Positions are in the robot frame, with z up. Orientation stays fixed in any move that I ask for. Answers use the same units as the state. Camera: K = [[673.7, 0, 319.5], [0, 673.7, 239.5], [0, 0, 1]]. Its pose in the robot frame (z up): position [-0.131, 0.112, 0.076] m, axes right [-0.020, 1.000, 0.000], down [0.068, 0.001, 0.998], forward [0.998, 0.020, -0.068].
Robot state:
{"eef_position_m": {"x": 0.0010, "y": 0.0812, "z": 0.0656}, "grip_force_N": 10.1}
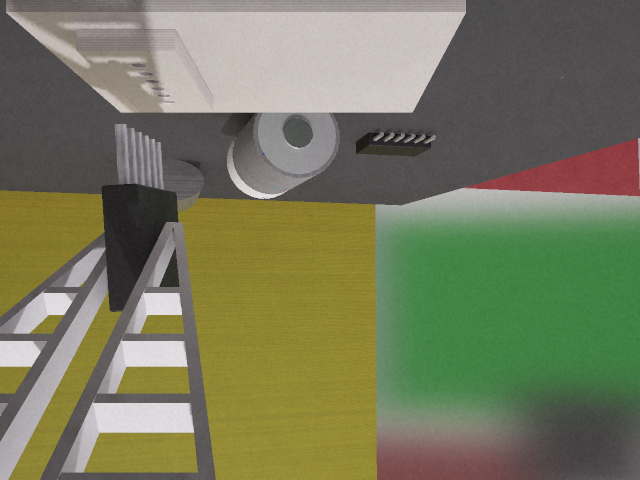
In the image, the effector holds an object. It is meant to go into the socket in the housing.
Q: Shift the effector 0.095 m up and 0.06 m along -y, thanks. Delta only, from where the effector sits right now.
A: {"x": 0.0000, "y": -0.0600, "z": 0.0950}
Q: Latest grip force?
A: 10.1 N
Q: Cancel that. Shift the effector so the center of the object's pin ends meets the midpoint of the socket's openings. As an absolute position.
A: {"x": 0.0111, "y": 0.0816, "z": 0.0532}
